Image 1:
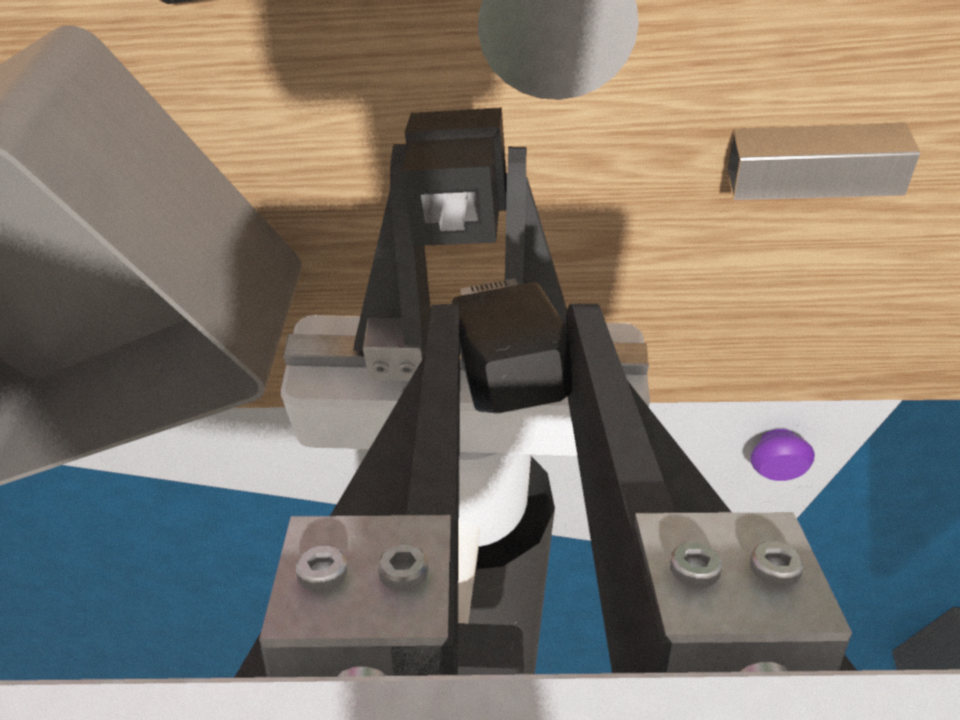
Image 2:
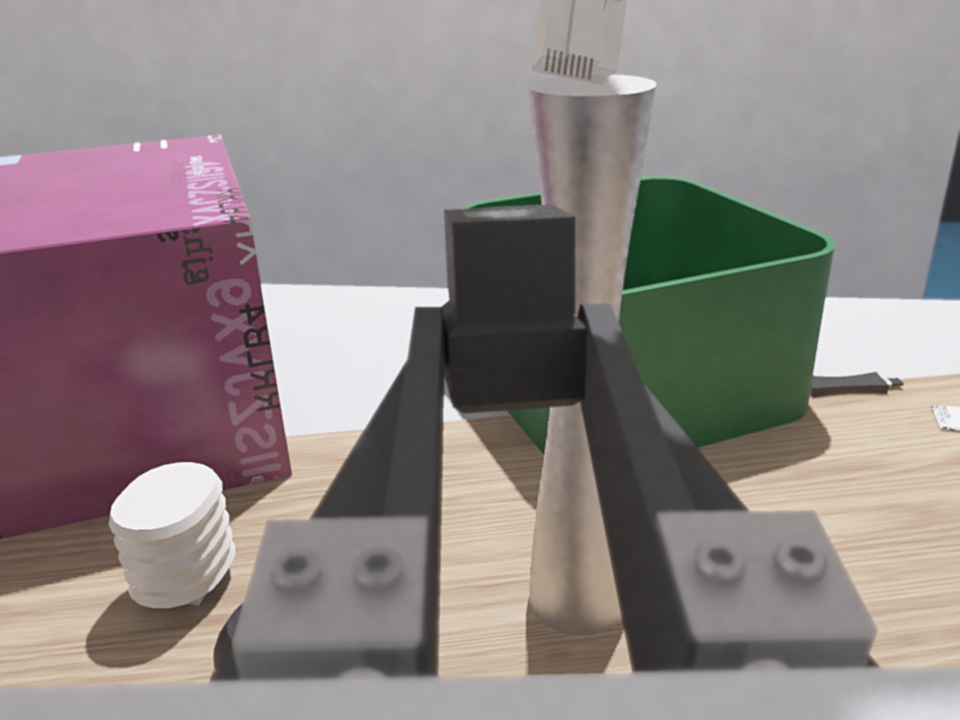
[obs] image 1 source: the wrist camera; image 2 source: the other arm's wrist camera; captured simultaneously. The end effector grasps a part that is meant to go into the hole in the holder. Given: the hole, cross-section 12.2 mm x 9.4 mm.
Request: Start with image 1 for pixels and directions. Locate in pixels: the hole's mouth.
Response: (449, 207)
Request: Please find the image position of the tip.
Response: (489, 297)
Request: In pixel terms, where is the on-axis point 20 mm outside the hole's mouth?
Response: (440, 253)
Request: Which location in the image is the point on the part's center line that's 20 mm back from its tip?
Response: (503, 329)
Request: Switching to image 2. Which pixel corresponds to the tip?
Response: (573, 71)
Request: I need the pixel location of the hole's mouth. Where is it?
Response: (505, 212)
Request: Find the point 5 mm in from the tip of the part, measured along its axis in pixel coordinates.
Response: (577, 39)
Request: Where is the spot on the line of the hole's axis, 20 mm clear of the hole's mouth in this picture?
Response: (502, 88)
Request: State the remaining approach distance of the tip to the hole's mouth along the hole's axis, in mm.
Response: 21.8 mm
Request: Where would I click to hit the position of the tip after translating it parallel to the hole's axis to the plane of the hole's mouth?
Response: (574, 217)
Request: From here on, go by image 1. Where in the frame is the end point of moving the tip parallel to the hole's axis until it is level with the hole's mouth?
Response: (495, 245)
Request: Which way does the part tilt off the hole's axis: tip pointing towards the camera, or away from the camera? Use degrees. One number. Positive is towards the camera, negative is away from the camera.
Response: -18
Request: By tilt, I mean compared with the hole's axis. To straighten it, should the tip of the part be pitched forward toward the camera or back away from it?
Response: The tip should be pitched forward toward the camera.
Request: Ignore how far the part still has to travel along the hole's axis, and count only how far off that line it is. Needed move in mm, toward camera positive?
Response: 7.9 mm
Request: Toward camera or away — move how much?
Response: 7.9 mm toward the camera.
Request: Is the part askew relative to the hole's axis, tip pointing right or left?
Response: left
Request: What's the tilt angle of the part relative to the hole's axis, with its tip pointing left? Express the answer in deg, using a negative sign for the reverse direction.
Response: +8
